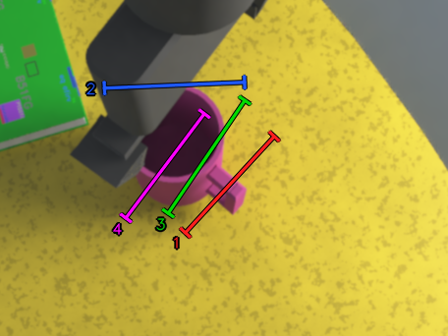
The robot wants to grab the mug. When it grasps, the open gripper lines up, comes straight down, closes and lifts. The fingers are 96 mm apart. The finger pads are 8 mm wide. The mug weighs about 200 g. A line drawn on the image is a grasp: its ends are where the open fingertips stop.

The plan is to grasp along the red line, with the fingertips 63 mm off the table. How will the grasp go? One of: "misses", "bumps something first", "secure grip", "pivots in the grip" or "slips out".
secure grip
